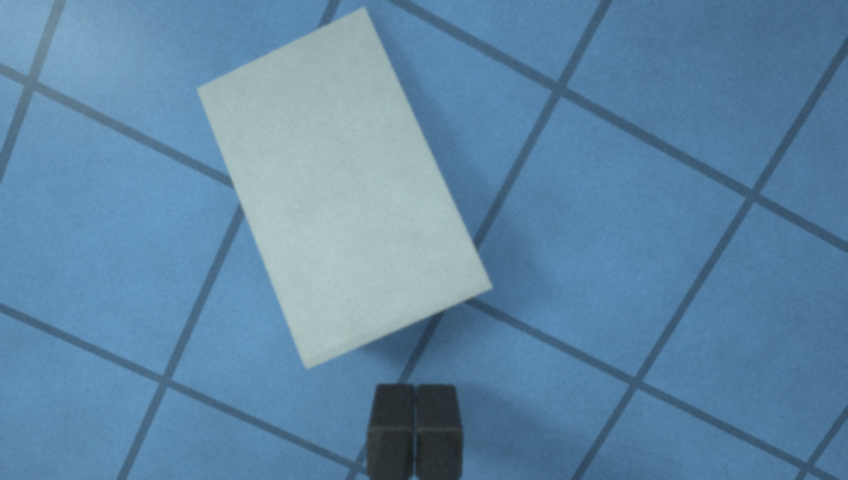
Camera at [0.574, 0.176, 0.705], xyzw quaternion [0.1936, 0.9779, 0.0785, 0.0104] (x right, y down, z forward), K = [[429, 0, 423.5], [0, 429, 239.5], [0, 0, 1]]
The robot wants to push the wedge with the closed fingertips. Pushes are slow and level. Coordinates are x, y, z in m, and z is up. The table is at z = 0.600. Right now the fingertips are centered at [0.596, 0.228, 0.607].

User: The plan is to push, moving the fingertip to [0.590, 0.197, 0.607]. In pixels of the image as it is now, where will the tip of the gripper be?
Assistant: [390, 281]

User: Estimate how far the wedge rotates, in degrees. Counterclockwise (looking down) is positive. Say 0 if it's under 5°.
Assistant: 0

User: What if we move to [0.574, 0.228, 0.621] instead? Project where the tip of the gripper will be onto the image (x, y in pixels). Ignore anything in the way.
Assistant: [512, 402]

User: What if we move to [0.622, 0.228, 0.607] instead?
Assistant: [322, 441]

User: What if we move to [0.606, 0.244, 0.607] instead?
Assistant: [402, 473]
